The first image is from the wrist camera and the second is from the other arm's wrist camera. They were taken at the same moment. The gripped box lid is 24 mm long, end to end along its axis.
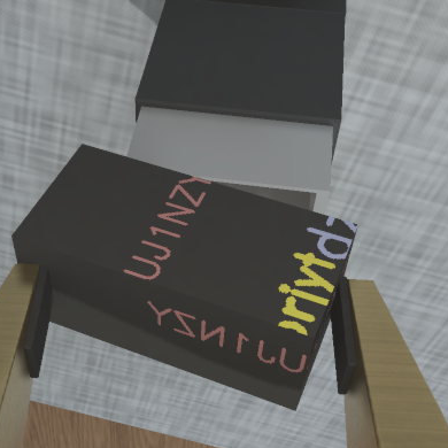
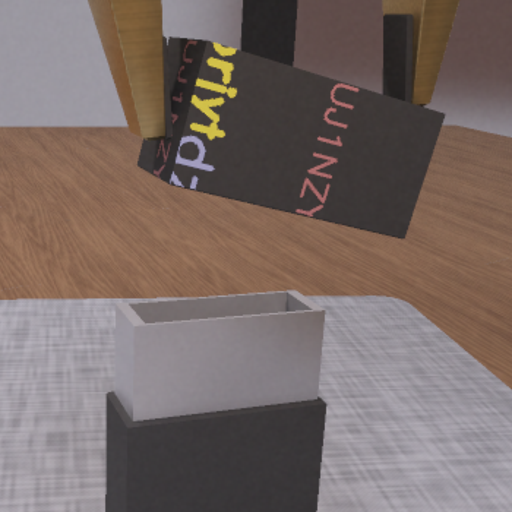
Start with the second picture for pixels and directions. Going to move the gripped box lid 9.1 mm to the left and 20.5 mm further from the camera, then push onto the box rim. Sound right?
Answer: Not yet. Swing the gripped box lid's tail end 13 degrees to the left and 6 degrees nearer to the camera, pivoting on its leading end. Then make that move, and guide it straight on.
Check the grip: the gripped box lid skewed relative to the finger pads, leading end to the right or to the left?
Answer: left
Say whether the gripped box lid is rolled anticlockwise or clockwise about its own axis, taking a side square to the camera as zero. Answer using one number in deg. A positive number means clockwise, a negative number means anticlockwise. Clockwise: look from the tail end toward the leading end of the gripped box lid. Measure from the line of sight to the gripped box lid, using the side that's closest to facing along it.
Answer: -27
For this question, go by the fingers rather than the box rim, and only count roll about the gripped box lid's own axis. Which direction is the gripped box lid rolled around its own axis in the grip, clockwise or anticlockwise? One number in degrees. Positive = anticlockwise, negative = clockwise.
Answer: 0
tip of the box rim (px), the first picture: (223, 205)
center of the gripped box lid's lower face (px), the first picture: (211, 223)
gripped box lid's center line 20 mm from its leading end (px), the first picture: (165, 305)
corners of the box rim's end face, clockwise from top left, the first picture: (123, 167), (330, 191), (318, 241), (125, 217)
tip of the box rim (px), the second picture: (220, 306)
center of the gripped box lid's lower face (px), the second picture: (270, 203)
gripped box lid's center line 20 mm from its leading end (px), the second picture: (301, 98)
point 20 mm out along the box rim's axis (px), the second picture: (224, 218)
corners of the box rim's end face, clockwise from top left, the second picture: (115, 303), (295, 290), (325, 310), (134, 326)
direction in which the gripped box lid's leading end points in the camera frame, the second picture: [-0.26, 0.94, 0.22]
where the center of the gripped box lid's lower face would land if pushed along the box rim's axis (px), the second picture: (262, 341)
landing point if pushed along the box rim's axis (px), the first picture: (229, 123)
